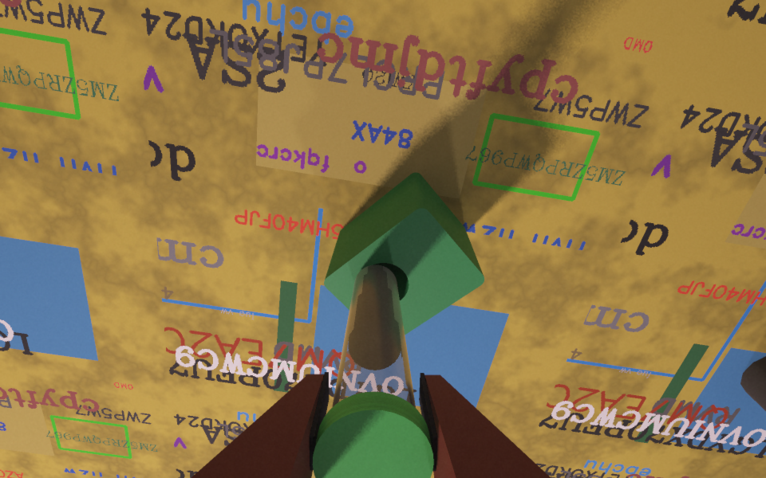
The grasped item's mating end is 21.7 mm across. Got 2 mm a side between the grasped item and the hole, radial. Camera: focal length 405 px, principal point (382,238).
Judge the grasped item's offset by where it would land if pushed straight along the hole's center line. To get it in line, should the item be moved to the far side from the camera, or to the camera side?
To the far side from the camera, 1.1 mm.

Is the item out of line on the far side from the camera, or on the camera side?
On the camera side, 1.1 mm.

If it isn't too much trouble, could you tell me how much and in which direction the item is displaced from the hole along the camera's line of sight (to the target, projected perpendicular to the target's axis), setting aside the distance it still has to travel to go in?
1.1 mm toward the camera

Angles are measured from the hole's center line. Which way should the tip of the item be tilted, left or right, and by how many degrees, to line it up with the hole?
Right, 2 degrees

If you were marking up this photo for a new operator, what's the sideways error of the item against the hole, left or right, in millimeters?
Left, 4.2 mm

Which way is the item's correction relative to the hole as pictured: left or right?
Right

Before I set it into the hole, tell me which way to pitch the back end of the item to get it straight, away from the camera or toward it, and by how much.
Away from the camera by 13°

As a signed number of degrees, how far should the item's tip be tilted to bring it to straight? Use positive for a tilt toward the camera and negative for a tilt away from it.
+13°
